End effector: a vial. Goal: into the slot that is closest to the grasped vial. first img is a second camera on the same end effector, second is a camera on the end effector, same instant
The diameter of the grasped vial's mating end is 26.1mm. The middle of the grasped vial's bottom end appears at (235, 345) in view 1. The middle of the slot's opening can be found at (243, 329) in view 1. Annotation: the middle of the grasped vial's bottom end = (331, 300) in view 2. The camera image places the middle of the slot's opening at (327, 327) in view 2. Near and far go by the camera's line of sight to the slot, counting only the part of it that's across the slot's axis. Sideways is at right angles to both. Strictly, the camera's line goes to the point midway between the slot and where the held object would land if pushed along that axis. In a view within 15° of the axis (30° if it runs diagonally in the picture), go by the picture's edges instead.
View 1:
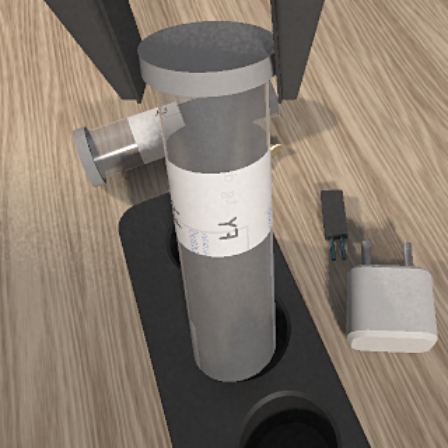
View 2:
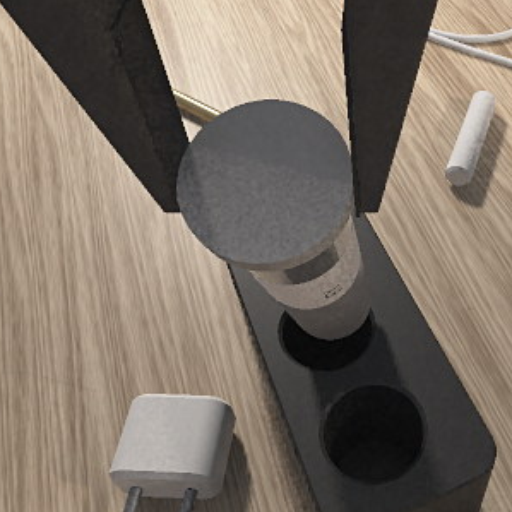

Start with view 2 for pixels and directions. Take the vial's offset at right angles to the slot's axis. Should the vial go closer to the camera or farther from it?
Closer

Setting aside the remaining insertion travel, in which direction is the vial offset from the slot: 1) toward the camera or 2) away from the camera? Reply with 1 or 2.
2

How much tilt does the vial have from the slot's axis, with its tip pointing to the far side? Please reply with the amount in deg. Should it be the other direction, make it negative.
20.8

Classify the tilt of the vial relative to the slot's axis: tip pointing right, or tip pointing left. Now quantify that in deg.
5.0° right

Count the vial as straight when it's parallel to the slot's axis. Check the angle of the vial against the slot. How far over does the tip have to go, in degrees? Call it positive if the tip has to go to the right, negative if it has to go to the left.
-5.0°

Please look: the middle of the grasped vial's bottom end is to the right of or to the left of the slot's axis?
Right

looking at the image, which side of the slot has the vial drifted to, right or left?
right
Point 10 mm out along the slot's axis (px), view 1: (240, 319)
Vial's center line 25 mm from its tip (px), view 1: (230, 290)
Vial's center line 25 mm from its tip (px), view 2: (321, 282)
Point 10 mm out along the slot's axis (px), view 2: (324, 310)
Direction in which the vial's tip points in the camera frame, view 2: [0.02, 0.32, 0.95]
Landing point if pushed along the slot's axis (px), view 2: (333, 309)
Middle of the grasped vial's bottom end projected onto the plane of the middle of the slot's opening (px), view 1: (237, 351)

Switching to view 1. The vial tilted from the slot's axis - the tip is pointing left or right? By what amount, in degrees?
9.4° left

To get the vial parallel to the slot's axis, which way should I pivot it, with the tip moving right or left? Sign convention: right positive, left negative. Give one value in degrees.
9.4
